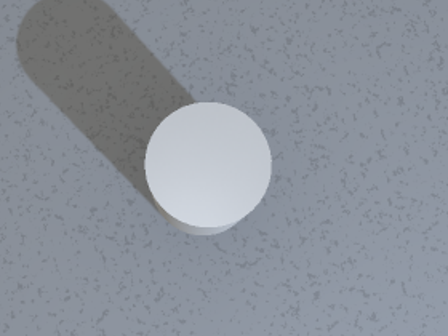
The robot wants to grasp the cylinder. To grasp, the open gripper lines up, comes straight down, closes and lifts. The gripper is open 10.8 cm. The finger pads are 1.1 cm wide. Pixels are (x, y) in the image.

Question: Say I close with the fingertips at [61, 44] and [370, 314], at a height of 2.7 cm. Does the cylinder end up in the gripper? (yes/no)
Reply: yes
